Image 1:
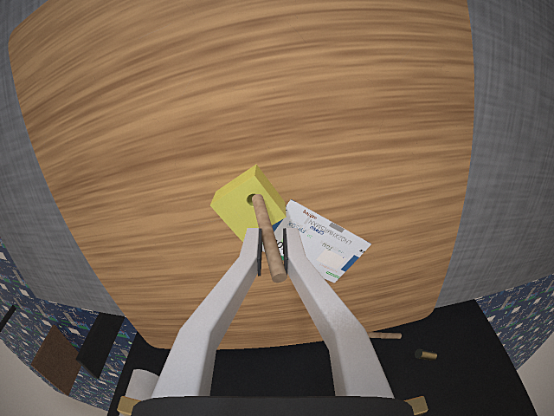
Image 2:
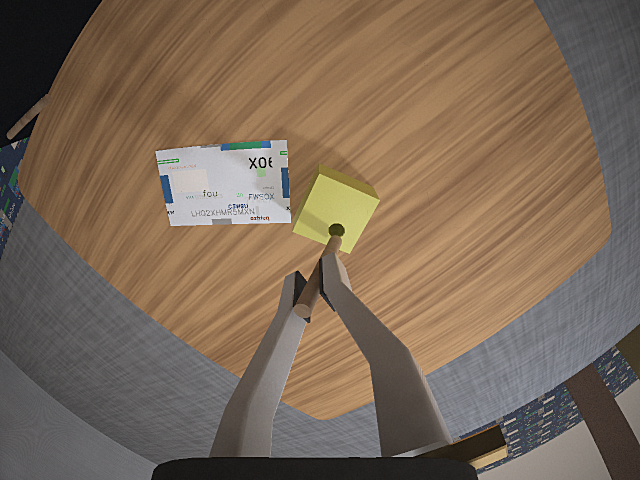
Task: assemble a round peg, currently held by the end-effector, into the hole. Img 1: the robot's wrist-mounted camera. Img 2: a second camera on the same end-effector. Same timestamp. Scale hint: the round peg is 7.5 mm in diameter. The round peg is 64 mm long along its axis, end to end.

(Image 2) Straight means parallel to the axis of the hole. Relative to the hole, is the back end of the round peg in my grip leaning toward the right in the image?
No
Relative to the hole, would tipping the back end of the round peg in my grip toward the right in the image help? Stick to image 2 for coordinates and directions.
Yes
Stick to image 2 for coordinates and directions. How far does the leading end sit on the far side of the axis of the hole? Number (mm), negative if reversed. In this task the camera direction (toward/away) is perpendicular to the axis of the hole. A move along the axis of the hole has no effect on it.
4.4
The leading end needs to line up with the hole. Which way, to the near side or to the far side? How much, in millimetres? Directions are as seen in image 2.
Near side, 4.4 mm
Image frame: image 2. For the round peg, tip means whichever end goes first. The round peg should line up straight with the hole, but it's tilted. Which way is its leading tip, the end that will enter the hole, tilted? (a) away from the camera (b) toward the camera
a
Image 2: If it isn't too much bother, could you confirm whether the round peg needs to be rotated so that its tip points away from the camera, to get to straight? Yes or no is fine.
No
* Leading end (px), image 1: [257, 198]
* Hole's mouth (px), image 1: [253, 200]
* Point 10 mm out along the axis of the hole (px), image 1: [253, 207]
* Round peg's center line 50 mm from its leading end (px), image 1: [273, 257]
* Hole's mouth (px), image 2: [336, 230]
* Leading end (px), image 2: [335, 241]
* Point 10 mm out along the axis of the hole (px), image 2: [337, 239]
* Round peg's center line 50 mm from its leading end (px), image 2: [311, 291]
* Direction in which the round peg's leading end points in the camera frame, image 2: [0.27, -0.44, 0.86]
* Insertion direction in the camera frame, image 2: [0.00, -0.49, 0.87]
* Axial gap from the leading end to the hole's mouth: 4.2 mm
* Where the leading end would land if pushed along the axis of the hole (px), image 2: [335, 237]
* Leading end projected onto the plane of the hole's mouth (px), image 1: [257, 195]
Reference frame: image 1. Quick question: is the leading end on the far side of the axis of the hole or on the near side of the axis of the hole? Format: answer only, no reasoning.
Near side
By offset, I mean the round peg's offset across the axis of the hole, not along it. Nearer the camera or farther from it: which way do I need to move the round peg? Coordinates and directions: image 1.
Farther from it.
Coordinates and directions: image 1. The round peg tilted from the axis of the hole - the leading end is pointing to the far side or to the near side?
Near side
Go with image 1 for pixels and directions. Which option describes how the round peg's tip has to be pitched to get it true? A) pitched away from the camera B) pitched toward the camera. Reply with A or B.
A
